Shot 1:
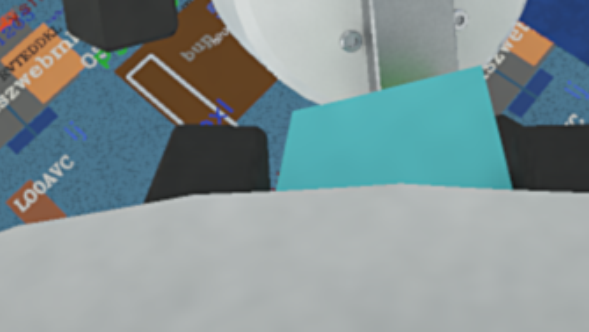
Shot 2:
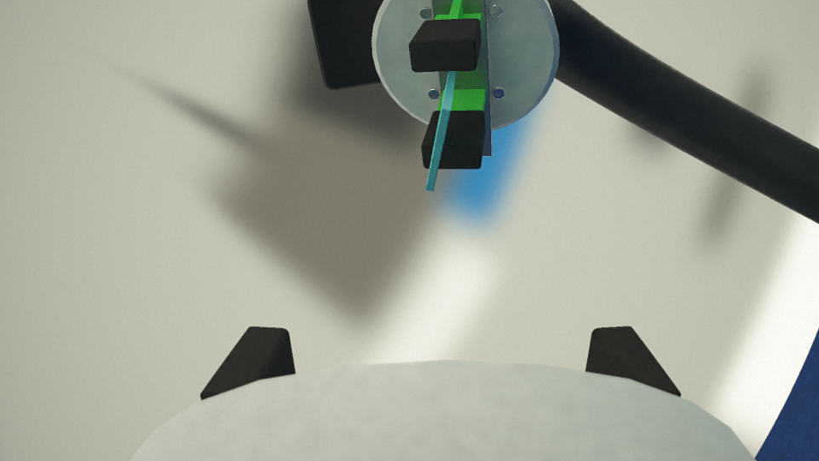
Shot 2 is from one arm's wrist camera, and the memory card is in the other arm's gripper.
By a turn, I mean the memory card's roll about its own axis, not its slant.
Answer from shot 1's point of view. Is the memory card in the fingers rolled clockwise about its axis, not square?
No
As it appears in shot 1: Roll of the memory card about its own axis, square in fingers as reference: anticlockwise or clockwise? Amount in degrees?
15° anticlockwise
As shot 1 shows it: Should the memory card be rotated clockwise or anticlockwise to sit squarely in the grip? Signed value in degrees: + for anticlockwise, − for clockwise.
-15
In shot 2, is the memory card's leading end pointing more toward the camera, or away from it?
Toward
